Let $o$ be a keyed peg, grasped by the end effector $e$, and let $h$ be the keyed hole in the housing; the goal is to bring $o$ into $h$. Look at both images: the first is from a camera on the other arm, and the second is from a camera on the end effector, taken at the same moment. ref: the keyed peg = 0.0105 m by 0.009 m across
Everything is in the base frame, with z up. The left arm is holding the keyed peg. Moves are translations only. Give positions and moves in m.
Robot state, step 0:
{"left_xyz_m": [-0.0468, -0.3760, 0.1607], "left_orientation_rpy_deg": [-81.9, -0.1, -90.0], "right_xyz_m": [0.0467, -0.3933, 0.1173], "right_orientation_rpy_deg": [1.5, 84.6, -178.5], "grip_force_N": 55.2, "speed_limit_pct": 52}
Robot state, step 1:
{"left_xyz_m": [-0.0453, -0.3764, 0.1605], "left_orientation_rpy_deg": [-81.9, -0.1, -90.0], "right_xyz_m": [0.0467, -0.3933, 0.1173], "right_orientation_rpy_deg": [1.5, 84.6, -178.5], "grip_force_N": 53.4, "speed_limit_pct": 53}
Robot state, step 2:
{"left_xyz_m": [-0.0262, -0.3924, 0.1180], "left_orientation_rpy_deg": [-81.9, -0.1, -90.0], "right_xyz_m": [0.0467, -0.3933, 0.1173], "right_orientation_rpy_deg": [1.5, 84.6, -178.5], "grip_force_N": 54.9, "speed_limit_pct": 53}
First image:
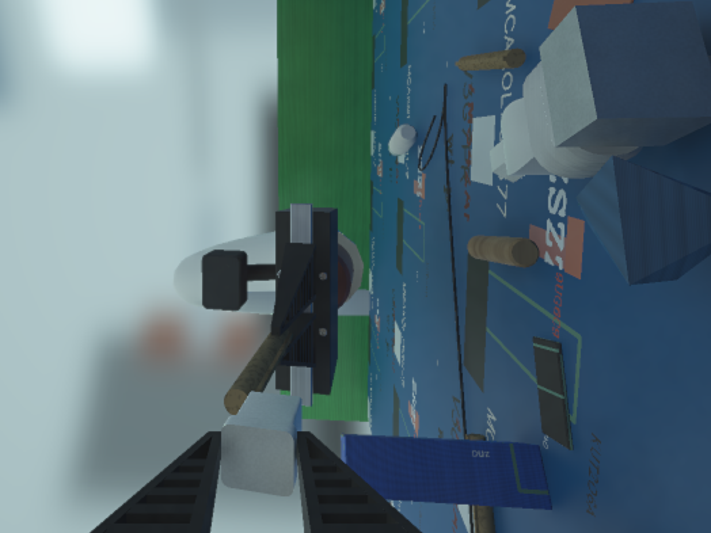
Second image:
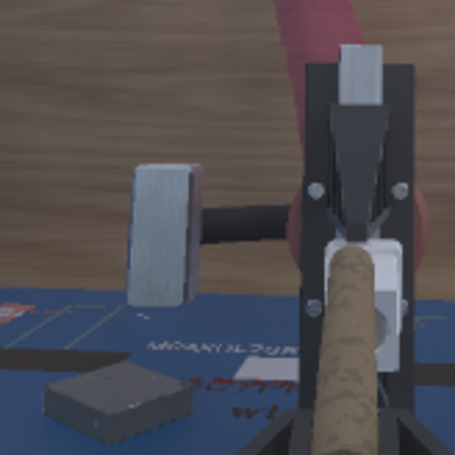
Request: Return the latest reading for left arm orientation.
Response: [-81.9, -0.1, -90.0]
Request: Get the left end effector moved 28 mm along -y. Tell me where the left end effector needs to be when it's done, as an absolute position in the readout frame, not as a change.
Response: [-0.0262, -0.4204, 0.1180]
